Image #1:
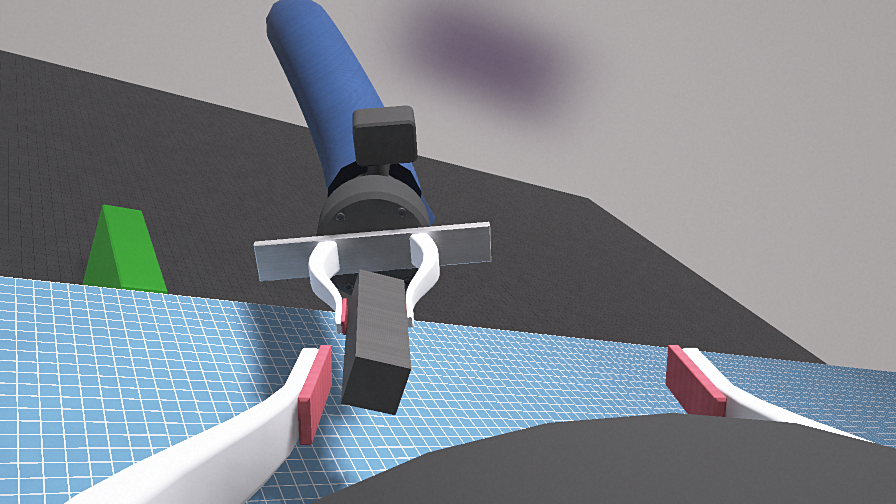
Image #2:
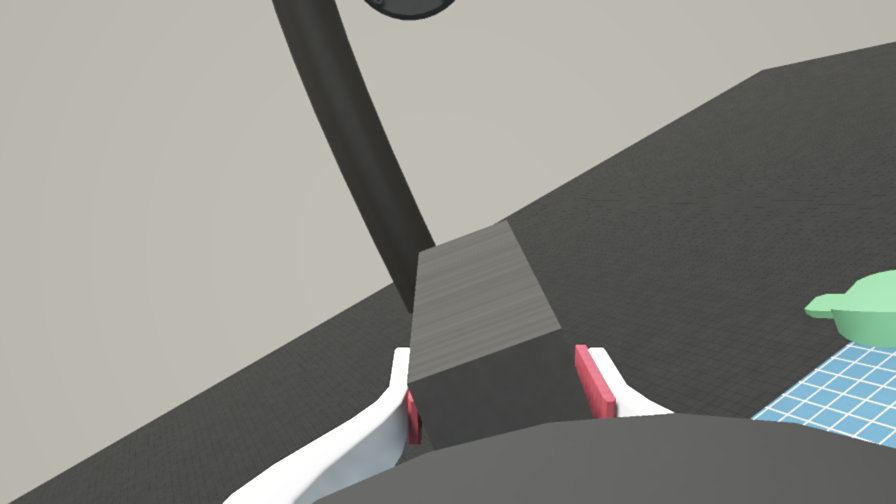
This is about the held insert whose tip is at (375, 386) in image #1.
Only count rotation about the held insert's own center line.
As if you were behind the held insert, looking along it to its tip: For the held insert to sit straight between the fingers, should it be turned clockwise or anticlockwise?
Clockwise

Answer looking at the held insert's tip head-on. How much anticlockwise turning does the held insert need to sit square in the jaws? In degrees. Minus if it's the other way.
21

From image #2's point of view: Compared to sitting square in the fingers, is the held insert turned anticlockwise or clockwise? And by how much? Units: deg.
Anticlockwise, 21°

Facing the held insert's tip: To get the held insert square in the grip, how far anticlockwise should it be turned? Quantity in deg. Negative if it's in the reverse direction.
21
